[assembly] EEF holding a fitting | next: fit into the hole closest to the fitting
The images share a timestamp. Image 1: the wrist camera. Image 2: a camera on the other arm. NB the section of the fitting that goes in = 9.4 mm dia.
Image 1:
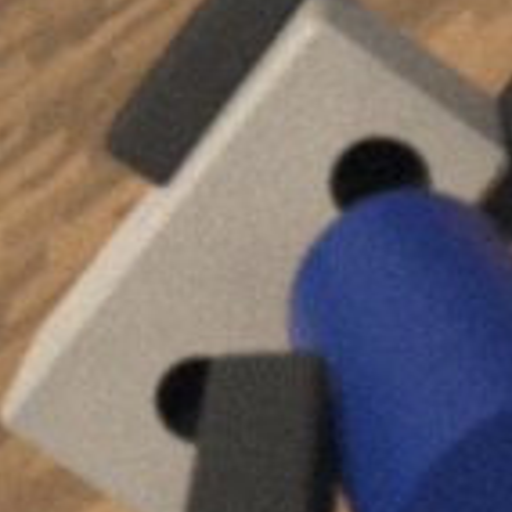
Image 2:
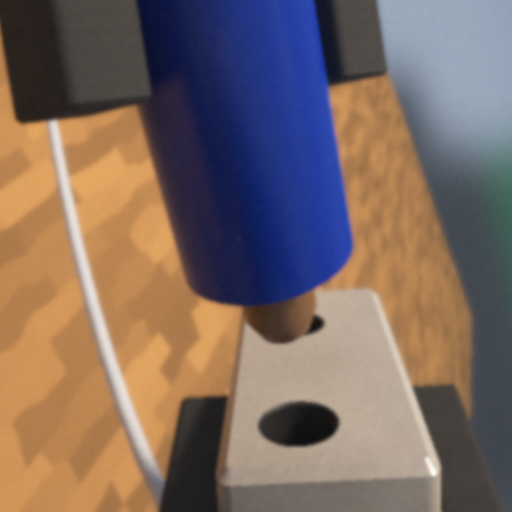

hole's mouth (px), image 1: x=380, y=183
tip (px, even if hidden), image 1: x=378, y=258
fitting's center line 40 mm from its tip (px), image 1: x=505, y=481
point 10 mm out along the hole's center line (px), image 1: x=377, y=229
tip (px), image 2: x=284, y=328
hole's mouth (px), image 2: x=298, y=422
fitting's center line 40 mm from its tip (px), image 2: x=215, y=18
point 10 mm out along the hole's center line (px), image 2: x=294, y=349
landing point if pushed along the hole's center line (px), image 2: x=289, y=417
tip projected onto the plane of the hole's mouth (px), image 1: x=381, y=200

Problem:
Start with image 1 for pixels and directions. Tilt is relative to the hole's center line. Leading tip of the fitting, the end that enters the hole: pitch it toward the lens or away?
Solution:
Toward the lens

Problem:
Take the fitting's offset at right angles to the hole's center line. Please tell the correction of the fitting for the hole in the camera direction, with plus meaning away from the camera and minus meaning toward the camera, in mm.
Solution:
-1.8 mm

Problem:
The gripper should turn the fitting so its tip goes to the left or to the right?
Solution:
So the tip goes to the right.

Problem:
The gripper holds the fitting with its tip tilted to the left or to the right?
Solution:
The tip is tilted to the left.
